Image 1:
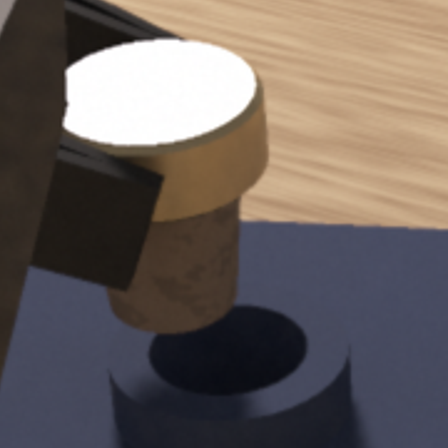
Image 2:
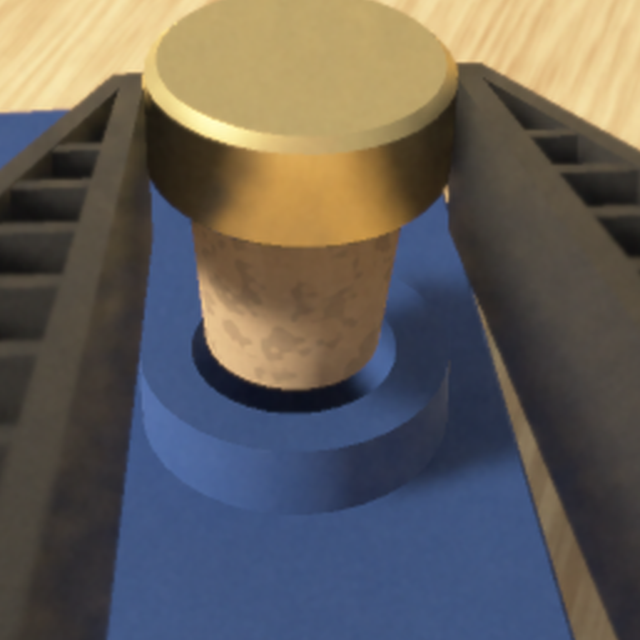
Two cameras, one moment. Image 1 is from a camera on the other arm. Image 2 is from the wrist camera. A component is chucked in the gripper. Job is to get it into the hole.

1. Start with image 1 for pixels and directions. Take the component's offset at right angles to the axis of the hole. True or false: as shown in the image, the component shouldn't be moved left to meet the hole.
True
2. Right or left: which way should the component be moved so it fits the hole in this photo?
right
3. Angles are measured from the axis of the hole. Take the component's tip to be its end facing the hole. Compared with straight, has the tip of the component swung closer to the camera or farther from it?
farther
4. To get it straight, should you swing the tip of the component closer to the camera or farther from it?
closer
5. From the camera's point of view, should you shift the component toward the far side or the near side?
The near side
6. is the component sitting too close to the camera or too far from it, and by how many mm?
too far from the camera, 2.3 mm
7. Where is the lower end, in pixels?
[173, 295]
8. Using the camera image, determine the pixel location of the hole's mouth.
[228, 348]
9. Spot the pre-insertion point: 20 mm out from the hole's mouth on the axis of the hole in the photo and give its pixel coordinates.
[216, 208]
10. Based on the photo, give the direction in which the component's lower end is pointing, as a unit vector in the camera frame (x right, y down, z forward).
[0.09, 0.90, 0.42]
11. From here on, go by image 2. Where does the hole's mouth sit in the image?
[293, 345]
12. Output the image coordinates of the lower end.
[292, 331]
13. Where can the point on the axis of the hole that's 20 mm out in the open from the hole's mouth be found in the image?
[291, 173]
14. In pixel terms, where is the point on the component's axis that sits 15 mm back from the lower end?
[296, 196]
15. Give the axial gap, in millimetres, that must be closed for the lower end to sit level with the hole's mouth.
6.9 mm
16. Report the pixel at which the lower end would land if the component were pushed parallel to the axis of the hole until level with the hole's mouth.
[292, 390]
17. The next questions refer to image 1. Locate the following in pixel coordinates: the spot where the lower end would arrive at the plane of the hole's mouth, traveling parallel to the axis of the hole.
[177, 342]
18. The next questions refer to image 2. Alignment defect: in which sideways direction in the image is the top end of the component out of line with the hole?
Right
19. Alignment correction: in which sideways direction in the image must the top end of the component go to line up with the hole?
Left
